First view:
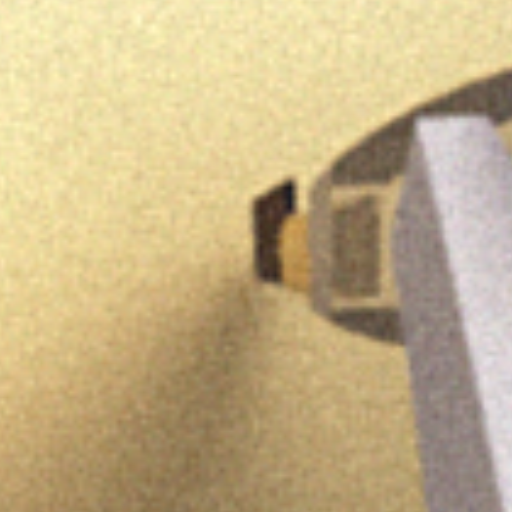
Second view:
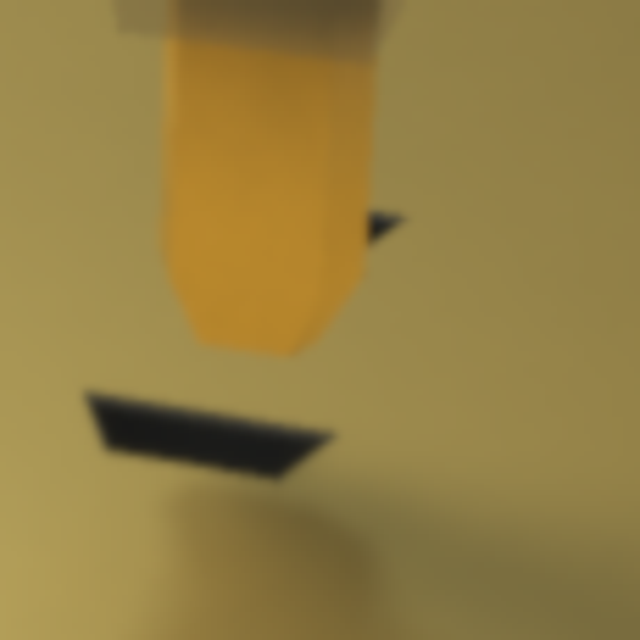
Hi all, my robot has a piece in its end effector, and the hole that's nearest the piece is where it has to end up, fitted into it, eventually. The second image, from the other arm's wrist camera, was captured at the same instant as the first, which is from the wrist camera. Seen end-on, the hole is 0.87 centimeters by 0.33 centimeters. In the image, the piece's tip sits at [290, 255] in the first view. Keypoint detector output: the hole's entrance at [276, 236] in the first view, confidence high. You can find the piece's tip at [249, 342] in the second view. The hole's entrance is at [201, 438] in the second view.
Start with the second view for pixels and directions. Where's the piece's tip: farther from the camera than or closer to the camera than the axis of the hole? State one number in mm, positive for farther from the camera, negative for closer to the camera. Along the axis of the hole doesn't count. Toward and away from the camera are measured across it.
0

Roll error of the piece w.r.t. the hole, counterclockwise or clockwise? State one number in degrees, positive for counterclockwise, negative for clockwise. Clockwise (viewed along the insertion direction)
-4

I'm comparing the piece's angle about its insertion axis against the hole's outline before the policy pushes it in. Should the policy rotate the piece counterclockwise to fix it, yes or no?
Yes.
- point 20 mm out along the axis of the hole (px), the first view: [356, 240]

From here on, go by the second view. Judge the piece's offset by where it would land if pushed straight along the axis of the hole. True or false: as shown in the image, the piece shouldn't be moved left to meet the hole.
False

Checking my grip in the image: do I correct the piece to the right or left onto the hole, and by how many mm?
Left, 1 mm
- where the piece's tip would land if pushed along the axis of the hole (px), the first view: [275, 254]
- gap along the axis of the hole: 4 mm
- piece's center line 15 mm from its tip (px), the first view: [365, 244]
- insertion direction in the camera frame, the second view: [-0.07, 0.71, 0.70]
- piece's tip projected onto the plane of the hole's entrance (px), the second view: [238, 447]

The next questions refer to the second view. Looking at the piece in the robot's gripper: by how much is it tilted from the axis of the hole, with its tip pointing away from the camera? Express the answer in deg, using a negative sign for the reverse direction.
-5
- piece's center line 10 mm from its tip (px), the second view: [262, 62]

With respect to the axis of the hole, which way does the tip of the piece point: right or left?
right

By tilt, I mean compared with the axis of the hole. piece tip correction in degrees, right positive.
-3
